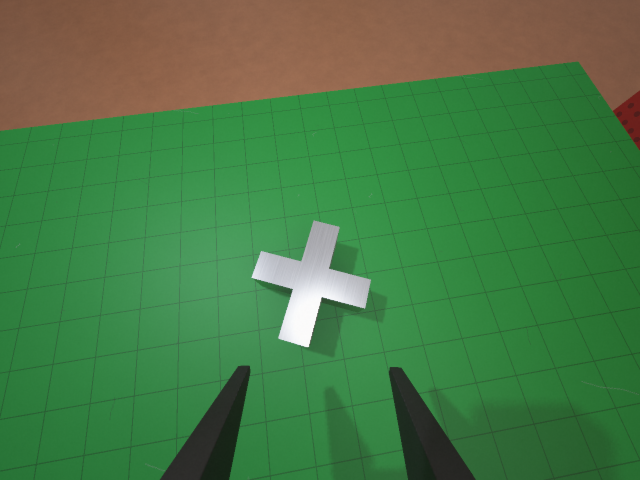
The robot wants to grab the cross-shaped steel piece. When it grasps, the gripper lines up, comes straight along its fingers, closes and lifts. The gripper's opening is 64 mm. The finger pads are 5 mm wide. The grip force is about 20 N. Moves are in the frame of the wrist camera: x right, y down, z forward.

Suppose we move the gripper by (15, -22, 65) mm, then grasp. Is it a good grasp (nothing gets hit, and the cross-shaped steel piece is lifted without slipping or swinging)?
No
